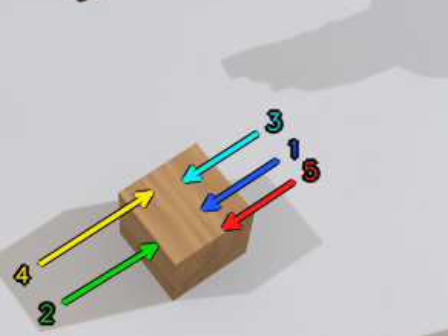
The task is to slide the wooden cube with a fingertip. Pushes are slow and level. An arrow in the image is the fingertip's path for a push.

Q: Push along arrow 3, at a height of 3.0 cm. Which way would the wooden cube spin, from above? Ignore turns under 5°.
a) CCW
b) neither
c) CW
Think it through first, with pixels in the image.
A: The push goes from (256, 134) to (185, 179).
In the image, it goes mostly left.
The center of mass is at (184, 223). Projected to the push's height, it's at (184, 216).
The push's line passes above the center of mass.
Pushing left, above the center of mass, turns it counterclockwise.
Answer: a
